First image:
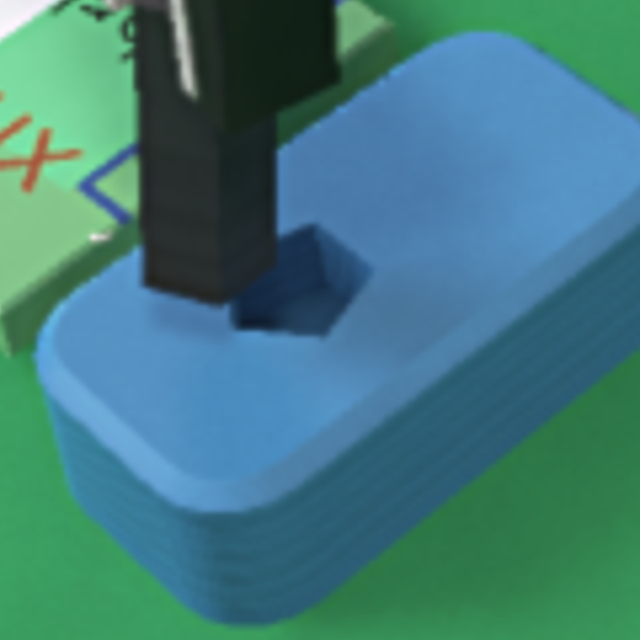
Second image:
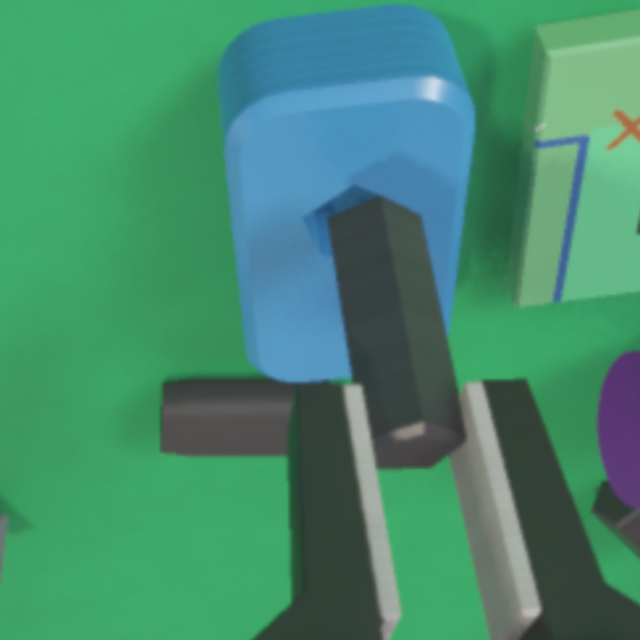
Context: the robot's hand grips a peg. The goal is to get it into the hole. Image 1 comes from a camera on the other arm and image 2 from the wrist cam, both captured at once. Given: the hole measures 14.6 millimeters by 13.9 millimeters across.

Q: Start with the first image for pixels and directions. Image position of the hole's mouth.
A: (295, 282)
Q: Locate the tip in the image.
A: (205, 268)
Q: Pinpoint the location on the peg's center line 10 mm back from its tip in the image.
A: (203, 182)
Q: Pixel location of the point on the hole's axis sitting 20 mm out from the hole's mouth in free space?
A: (266, 130)
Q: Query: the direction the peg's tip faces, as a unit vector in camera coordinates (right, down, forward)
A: [-0.04, 0.86, 0.50]
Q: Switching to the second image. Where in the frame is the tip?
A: (370, 220)
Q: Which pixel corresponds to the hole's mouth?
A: (353, 224)
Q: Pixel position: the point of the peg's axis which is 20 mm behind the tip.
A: (394, 352)
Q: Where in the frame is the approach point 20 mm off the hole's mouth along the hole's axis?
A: (375, 331)
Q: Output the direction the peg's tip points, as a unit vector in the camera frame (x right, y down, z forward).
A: [-0.04, -0.85, 0.52]
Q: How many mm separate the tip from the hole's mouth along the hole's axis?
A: 8.0 mm
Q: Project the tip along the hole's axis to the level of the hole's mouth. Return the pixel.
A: (361, 179)
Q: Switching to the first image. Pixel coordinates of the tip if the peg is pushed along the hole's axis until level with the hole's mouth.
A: (218, 327)
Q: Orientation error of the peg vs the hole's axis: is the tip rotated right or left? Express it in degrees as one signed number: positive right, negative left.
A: -7.9
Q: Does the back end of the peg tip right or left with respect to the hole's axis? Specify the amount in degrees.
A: 7.9° right
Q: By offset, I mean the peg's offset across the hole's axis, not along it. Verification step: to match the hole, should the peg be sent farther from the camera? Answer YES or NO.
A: YES
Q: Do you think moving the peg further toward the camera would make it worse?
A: Yes
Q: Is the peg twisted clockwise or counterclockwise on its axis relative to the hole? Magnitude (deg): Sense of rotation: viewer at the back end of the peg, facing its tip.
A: 7.5° clockwise
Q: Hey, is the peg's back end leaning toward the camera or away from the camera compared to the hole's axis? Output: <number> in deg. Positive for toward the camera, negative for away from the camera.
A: -4.6
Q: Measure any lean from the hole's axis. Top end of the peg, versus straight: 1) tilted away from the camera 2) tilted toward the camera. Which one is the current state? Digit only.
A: 1
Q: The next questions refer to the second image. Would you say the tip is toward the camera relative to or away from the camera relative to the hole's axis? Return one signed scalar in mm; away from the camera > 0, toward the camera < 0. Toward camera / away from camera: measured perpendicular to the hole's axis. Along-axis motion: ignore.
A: -8.1
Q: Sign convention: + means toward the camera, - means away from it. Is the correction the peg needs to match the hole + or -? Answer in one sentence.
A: The correction is -.
